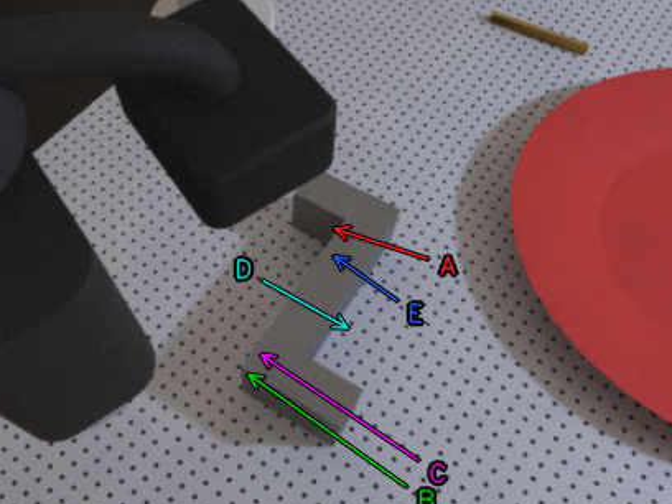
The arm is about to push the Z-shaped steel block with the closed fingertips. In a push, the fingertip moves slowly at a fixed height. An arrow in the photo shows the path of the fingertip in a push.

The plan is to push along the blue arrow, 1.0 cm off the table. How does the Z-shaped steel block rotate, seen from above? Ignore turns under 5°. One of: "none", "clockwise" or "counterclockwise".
counterclockwise
